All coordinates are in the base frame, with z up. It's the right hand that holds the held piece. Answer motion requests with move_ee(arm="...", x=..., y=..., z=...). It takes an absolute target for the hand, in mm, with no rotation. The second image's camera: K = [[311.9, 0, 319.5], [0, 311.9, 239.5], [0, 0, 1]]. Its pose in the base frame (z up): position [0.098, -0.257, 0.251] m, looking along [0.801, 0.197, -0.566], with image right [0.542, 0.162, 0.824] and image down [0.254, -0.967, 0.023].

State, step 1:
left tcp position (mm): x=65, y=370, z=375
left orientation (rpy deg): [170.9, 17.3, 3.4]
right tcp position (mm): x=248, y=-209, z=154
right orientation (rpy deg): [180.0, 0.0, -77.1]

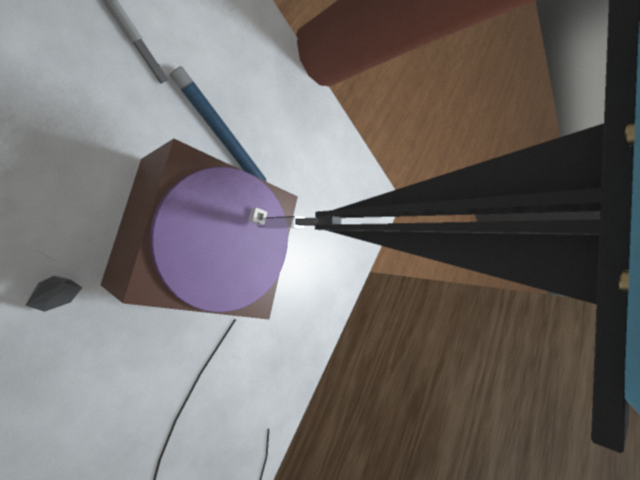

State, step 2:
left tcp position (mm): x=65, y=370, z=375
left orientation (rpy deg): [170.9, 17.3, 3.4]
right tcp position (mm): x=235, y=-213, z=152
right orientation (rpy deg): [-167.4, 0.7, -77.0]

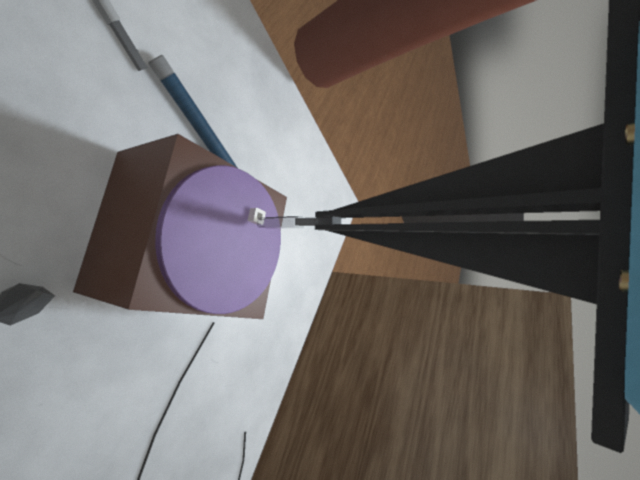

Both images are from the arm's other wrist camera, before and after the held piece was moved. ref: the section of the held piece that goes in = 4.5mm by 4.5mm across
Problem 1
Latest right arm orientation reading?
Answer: [-167.4, 0.7, -77.0]
